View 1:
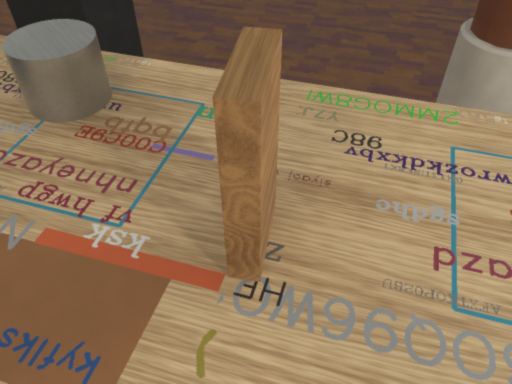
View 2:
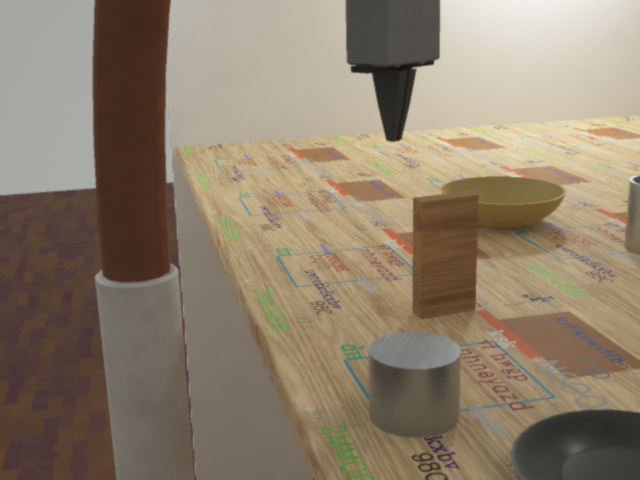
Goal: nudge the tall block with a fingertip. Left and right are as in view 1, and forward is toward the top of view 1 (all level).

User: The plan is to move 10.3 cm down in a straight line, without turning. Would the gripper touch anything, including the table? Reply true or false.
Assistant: false
